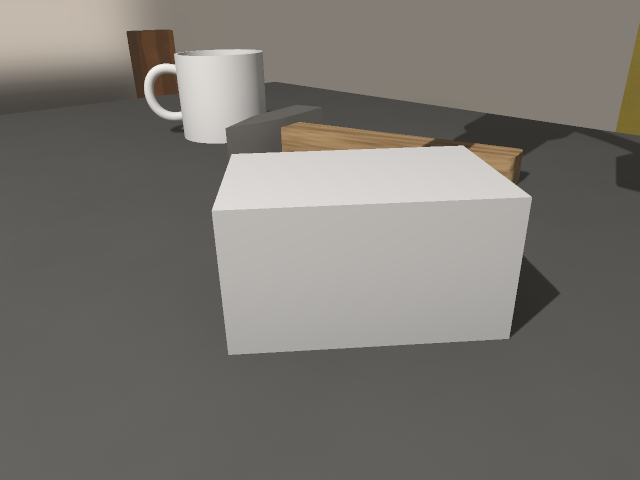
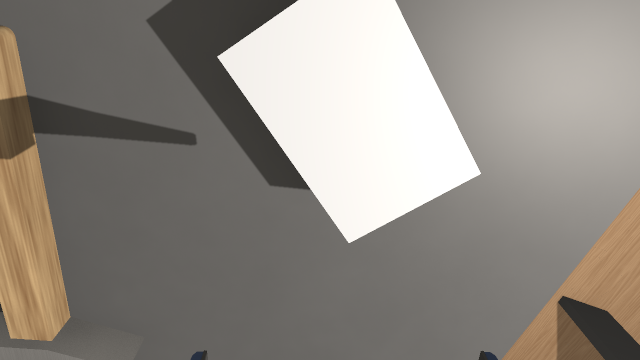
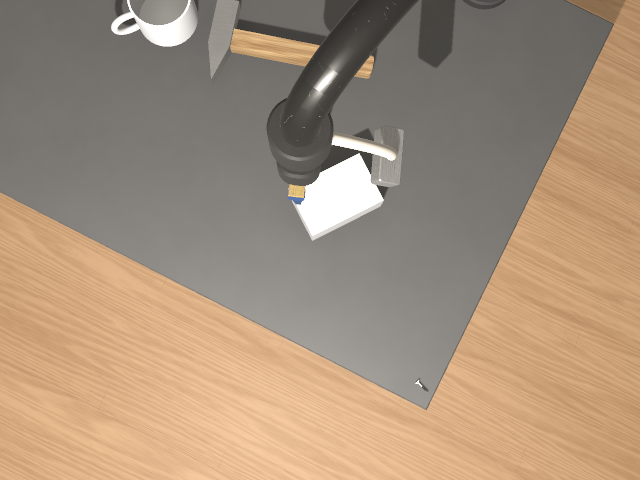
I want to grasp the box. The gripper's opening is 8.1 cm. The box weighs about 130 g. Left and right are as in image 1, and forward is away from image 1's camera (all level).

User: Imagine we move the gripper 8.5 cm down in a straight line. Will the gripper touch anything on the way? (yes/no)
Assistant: no
